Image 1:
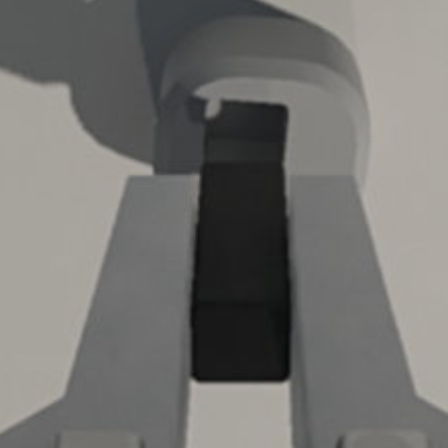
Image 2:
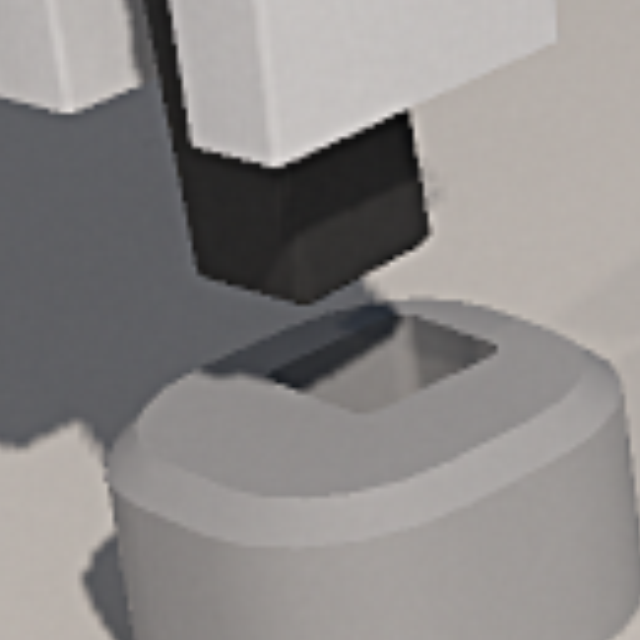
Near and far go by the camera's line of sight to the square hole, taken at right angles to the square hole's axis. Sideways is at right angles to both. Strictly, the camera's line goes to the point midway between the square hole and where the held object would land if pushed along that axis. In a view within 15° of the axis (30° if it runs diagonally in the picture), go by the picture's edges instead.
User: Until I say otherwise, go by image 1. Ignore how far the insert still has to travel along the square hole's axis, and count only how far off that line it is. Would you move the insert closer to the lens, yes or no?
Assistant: Yes
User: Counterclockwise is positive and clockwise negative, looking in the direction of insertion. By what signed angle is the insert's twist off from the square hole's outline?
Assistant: +4°
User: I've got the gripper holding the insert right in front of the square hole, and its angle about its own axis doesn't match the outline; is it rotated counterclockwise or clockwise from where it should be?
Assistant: It's rotated 4° counterclockwise from where it should be.
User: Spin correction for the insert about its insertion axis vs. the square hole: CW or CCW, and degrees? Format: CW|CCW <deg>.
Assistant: CW 4
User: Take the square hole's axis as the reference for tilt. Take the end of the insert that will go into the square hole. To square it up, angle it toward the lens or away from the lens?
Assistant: Away from the lens
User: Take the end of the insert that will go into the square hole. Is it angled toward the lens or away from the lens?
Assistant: Toward the lens
